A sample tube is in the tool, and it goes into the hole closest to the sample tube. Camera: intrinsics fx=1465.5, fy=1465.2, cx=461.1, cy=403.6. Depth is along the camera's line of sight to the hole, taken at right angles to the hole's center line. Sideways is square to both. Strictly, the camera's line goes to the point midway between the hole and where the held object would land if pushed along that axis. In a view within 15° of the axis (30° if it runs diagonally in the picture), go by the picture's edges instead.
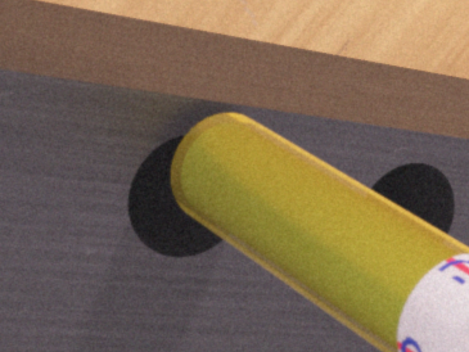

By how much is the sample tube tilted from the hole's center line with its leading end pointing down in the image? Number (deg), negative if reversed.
2

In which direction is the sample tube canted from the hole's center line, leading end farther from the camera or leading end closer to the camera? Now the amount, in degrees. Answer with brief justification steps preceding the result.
If it were straight, the sample tube would be seen about 33° from end-on
It's seen about 36° from end-on
Its rear end leans 36 - 33 = 3° farther from the camera, so its leading end points closer to the camera
Answer: 3° closer

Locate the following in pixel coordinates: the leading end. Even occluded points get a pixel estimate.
(218, 165)

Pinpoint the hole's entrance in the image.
(189, 196)

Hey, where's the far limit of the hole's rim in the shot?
(232, 229)

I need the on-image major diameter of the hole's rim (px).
130

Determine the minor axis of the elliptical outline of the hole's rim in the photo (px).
112

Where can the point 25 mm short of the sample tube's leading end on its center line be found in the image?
(306, 223)

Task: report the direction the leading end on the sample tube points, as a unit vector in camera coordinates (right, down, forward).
[-0.62, -0.44, 0.65]

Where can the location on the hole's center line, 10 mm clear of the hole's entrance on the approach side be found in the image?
(217, 219)

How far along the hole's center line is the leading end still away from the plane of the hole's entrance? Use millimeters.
2.4 mm

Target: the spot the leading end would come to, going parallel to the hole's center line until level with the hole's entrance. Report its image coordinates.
(211, 160)

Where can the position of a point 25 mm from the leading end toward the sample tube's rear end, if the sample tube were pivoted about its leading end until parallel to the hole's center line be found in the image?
(296, 224)

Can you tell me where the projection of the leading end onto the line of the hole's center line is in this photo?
(196, 202)
